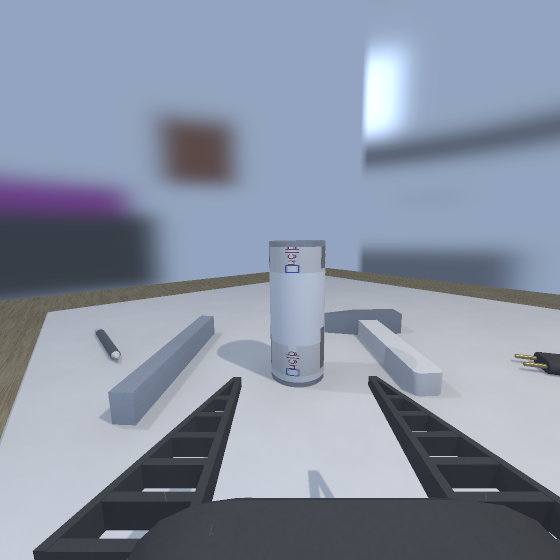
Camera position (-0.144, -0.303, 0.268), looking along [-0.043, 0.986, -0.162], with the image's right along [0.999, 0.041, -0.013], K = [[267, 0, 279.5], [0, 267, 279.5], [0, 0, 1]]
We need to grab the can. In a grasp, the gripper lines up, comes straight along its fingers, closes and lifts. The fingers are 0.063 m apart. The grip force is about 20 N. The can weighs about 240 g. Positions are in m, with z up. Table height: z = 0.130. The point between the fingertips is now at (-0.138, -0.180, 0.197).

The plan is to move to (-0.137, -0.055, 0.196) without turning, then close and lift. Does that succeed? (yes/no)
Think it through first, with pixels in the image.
Open fingertips: (266, 312) and (331, 312)
Their height above the table: 0.066 m
Way in: clear.
The fingers overlap it by 0.020 m from their tips.
Width at the pads: 0.050 m
Once gripped, the pads press on it about 15° from head-on.
Weight: about 240 g
Center of mass: (297, 309)
The pads can hold that.
Answer: yes

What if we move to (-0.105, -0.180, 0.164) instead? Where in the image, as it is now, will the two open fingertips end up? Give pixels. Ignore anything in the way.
(306, 440) and (430, 440)

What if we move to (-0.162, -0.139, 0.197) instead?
(215, 347) and (312, 347)

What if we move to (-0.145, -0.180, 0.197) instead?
(227, 381) and (353, 380)

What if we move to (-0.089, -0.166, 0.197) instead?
(334, 369) and (452, 368)

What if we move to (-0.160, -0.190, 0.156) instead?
(195, 470) and (324, 470)

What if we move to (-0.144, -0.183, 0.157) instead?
(231, 456) and (354, 455)

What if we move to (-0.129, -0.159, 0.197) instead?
(262, 361) and (372, 361)

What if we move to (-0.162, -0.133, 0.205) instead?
(218, 333) and (312, 332)
